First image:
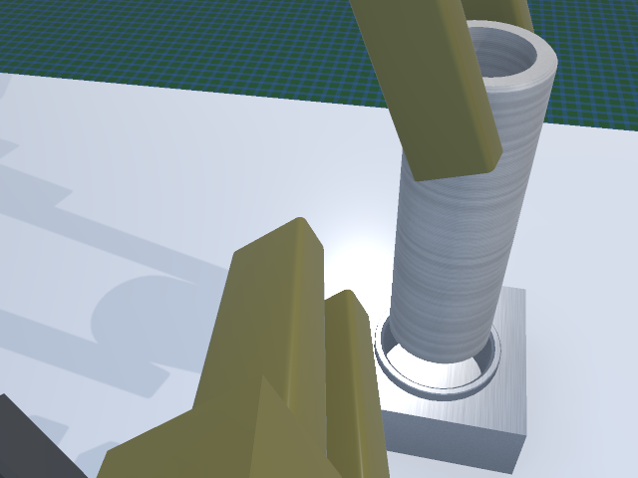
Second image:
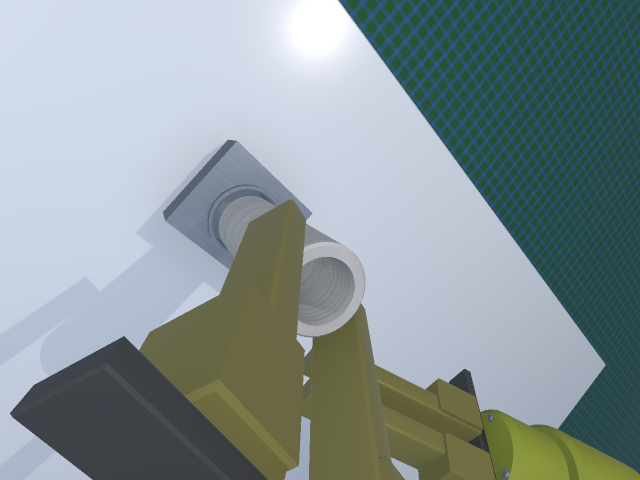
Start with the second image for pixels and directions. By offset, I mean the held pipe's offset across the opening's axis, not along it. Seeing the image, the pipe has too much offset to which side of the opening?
The left
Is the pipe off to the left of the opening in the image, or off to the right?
It's off to the left.
